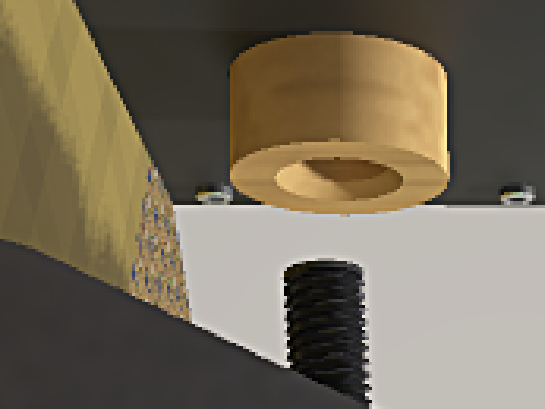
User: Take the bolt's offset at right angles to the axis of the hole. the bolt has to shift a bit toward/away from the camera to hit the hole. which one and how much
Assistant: toward, 3.5 mm
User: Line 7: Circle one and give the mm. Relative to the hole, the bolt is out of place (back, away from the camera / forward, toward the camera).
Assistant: Back, away from the camera, 3.5 mm
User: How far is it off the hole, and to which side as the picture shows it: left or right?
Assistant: 1.6 mm to the left
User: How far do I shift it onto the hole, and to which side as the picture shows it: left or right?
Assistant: 1.6 mm to the right
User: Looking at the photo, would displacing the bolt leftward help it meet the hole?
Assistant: No
